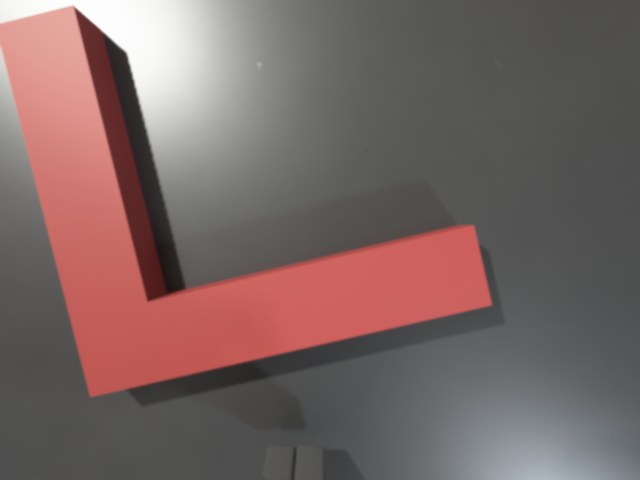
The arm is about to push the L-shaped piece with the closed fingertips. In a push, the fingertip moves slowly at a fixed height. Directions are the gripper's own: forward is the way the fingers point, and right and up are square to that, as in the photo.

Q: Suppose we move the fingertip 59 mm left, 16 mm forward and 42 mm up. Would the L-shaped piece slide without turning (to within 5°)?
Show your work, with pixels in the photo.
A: The push goes from (296, 454) to (110, 313).
In the photo, it goes mostly left.
The center of mass is at (199, 248).
The push's line passes below the center of mass.
Pushing left, below the center of mass, turns it clockwise.
Answer: No.
